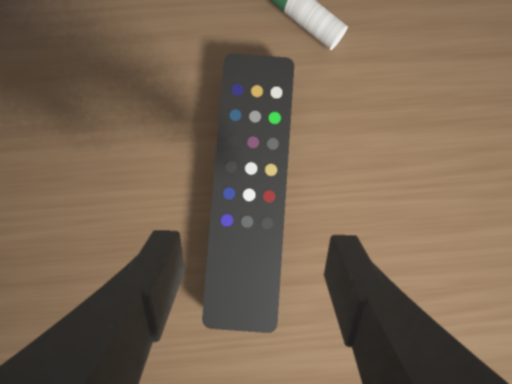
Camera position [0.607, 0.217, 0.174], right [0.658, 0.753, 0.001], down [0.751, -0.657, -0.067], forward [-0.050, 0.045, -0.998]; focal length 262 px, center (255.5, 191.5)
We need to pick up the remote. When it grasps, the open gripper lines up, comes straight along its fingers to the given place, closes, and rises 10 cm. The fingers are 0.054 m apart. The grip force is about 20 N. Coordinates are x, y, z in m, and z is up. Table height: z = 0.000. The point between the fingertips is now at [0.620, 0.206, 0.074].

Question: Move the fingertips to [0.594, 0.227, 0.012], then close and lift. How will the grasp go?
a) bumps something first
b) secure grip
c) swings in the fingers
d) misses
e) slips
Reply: b

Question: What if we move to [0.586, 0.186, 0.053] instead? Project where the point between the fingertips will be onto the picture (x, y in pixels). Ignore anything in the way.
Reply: [174, 218]

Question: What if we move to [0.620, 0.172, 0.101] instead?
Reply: [157, 356]

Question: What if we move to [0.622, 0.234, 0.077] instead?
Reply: [316, 207]
